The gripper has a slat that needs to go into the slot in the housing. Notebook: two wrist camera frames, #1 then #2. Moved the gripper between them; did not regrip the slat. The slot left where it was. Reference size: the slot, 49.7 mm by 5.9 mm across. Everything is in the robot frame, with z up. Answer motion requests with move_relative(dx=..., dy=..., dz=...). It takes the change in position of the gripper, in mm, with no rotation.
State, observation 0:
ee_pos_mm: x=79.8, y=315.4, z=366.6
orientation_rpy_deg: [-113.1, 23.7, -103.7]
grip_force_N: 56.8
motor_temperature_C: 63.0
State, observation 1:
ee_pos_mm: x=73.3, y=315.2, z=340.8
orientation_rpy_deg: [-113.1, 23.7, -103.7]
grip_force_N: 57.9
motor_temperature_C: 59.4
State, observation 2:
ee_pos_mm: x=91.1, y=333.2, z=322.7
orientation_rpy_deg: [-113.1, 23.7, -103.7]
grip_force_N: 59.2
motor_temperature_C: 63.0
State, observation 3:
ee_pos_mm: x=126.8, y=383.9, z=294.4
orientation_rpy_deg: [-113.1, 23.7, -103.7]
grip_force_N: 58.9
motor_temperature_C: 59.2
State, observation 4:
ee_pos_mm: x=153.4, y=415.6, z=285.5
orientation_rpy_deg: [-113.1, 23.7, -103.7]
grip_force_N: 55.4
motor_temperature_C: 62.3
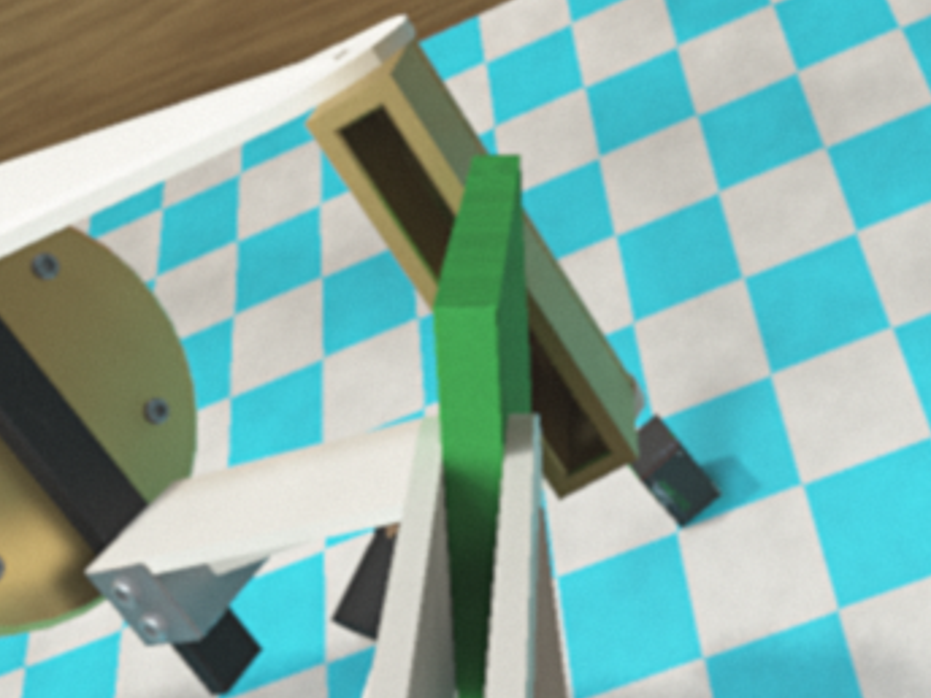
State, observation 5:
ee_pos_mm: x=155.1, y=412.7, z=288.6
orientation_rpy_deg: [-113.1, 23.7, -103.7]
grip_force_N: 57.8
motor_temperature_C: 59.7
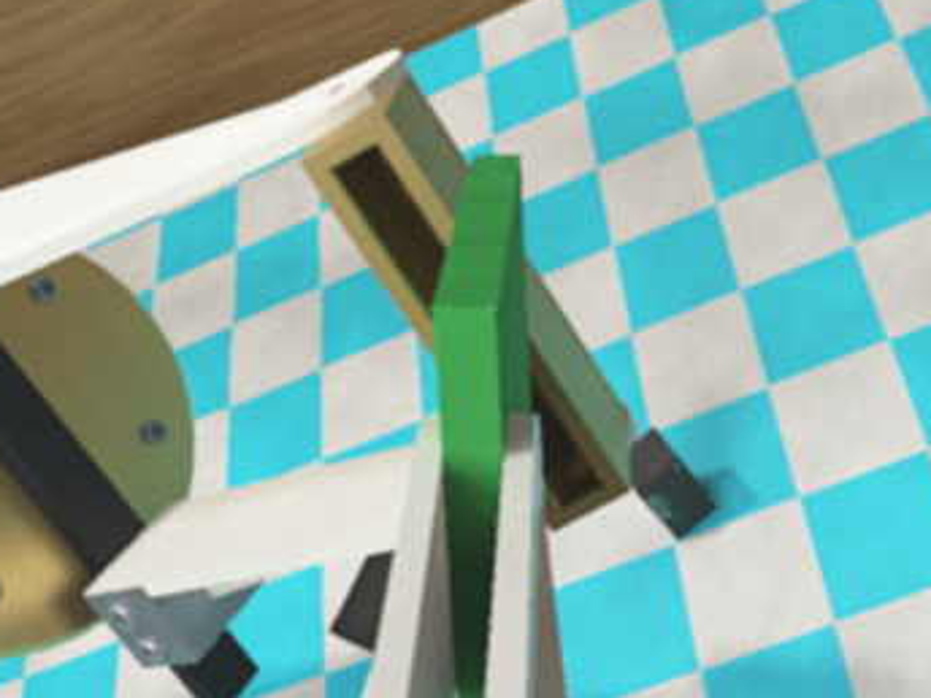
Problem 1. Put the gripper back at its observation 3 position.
move_relative(dx=-28.3, dy=-28.8, dz=5.8)
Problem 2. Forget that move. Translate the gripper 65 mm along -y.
move_relative(dx=0.0, dy=-65.0, dz=0.0)
